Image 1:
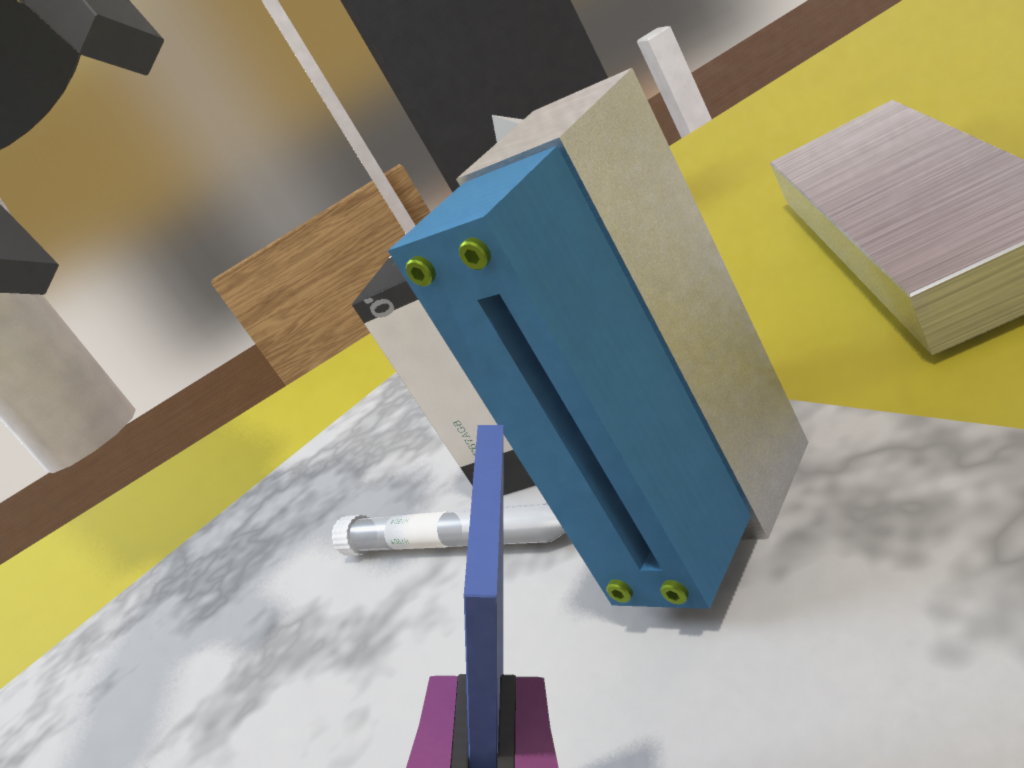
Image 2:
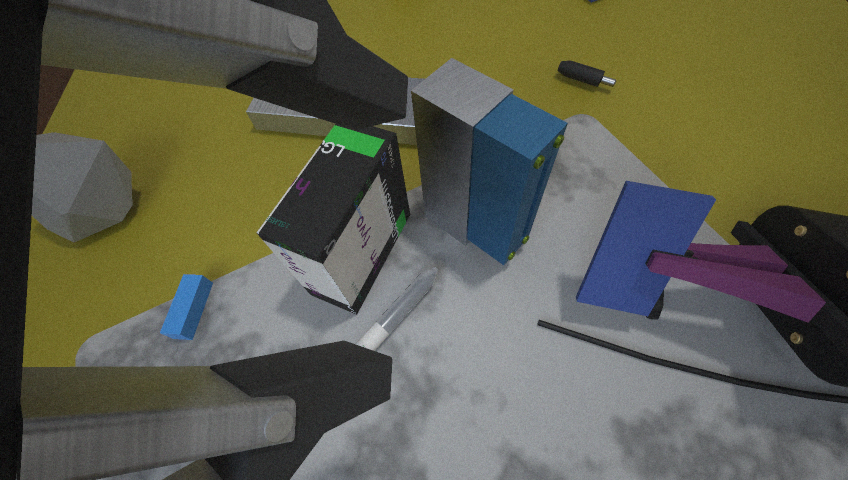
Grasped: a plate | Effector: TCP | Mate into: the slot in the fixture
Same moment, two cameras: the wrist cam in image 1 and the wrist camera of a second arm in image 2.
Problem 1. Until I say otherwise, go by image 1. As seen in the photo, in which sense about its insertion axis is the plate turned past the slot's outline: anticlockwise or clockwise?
clockwise

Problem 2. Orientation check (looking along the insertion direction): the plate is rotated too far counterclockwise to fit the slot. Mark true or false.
False
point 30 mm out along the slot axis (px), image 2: x=586, y=238
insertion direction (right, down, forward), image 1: [0.47, -0.60, 0.65]
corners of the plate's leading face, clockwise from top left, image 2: x=625, y=180, x=627, y=183, x=576, y=301, x=575, y=296
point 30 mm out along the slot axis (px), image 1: x=500, y=554
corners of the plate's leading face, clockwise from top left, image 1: x=477, y=424, x=503, y=424, x=503, y=724, x=483, y=724
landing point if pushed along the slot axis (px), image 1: x=584, y=450
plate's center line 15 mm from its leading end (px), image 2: x=631, y=252
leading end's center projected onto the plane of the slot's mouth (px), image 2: x=534, y=205

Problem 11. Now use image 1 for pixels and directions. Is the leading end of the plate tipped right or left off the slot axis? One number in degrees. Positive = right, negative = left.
-21
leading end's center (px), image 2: x=598, y=246

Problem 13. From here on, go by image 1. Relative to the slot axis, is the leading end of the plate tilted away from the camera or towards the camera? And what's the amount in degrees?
22° away

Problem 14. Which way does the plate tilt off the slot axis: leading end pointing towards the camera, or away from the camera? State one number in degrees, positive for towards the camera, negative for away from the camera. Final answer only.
-22
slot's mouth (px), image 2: x=533, y=204
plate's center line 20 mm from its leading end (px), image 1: x=487, y=685
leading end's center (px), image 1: x=492, y=591
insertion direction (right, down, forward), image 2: [-0.74, -0.56, 0.37]
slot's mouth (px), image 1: x=575, y=443
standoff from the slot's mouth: 36.5 mm
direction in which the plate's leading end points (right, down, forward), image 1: [0.01, -0.51, 0.86]

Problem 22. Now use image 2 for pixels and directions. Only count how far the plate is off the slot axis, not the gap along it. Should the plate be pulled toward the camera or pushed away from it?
pulled

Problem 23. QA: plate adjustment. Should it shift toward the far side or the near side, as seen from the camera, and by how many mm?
Near side, 2.2 mm

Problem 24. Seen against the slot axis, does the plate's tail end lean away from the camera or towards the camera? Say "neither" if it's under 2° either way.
away

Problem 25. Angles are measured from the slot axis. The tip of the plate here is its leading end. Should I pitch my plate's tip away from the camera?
Yes.

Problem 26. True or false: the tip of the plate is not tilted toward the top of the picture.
True

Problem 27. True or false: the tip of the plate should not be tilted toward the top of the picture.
False
